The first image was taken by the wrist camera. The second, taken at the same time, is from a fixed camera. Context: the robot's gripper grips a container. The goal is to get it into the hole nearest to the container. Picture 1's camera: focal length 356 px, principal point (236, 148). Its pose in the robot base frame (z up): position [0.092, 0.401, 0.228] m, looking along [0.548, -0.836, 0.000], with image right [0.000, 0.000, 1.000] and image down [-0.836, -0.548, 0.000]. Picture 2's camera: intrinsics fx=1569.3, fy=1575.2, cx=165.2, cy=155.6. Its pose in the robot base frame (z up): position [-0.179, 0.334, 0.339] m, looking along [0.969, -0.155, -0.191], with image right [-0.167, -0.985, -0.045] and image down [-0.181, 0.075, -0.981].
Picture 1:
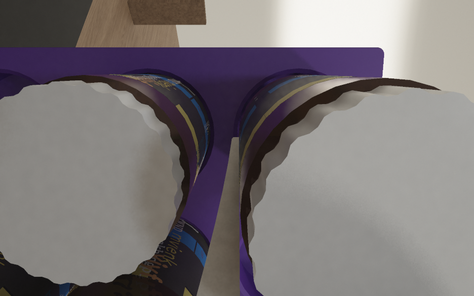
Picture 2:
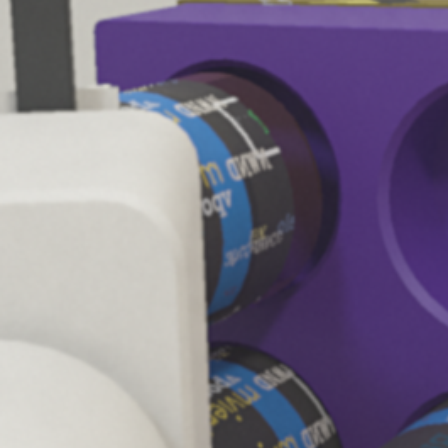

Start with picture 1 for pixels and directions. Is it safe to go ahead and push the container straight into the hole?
Yes. It's lined up and straight, so push it straight in.
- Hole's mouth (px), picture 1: (296, 133)
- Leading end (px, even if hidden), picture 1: (297, 135)
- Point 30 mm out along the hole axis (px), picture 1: (308, 145)
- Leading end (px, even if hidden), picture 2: (224, 187)
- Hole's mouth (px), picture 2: (231, 184)
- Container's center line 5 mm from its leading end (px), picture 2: (213, 191)
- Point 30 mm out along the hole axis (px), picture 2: (161, 209)
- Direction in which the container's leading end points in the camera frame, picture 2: [0.58, -0.18, 0.80]
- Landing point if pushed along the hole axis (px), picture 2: (231, 184)
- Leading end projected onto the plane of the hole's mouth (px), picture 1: (296, 134)
